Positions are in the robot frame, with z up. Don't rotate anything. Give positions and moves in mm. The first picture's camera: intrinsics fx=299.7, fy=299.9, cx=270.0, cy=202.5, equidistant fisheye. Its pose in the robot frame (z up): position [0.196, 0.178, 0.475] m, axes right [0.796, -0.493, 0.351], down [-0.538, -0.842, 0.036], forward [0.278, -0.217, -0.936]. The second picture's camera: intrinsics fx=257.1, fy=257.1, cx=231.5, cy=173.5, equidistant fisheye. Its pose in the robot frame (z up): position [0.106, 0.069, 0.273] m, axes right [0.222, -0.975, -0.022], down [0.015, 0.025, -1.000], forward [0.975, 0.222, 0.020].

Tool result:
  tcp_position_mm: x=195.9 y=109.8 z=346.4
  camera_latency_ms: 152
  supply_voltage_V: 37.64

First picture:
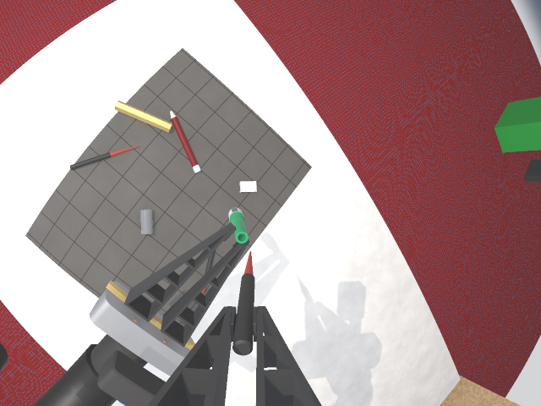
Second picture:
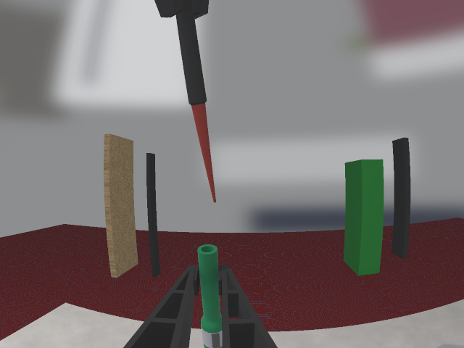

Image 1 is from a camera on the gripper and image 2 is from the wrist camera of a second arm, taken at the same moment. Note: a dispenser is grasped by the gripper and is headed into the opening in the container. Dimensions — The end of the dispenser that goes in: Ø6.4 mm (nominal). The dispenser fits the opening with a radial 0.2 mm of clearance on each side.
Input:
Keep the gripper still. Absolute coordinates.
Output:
x=195.9 y=109.8 z=346.4
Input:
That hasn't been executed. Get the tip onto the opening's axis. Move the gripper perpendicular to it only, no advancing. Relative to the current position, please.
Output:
x=-2.2 y=4.4 z=-0.3
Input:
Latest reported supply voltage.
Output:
37.64 V
